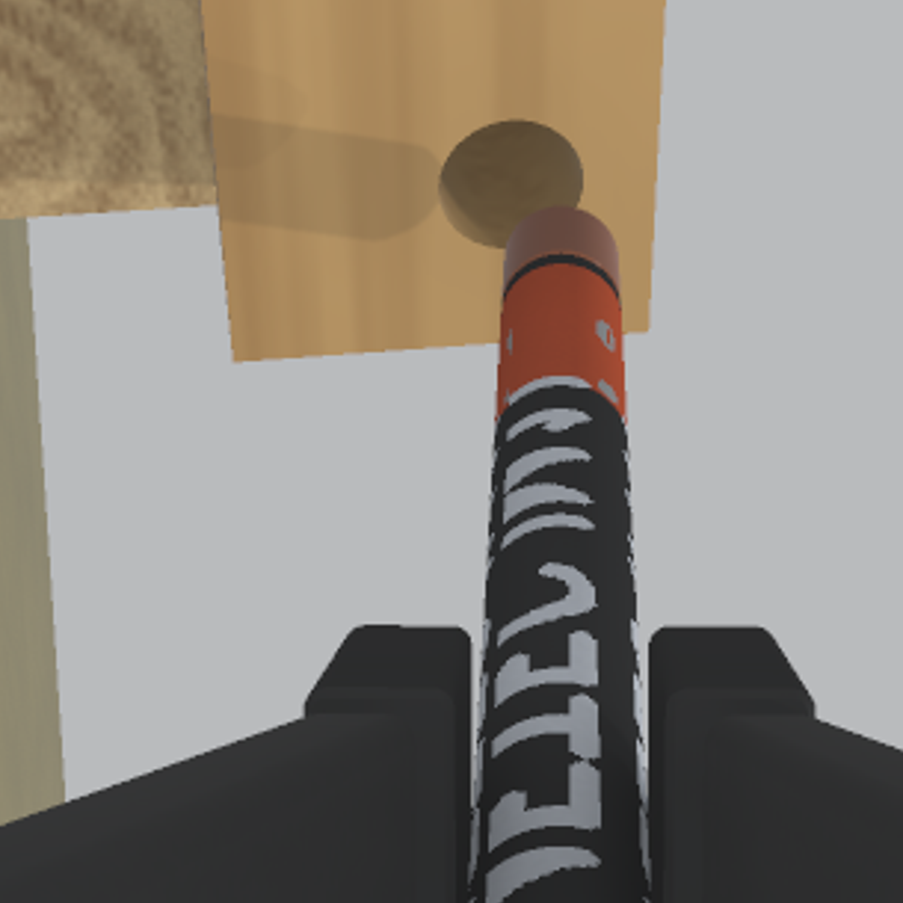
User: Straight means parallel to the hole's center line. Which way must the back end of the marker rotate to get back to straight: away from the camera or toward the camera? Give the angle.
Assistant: Away from the camera, 13°
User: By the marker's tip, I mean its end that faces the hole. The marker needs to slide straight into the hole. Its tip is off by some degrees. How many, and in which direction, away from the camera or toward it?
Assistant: 13 degrees, away from the camera.
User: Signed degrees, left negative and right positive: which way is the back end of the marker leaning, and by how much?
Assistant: -6°
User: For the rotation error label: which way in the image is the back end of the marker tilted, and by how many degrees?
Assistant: Left, 6°
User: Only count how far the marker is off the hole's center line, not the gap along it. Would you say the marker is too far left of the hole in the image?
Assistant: No
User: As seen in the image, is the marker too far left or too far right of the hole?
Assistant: Too far right
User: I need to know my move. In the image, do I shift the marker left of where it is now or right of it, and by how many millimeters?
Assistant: Left of it, 3.0 mm
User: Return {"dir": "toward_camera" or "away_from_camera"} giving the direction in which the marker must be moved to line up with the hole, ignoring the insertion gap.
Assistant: {"dir": "toward_camera"}
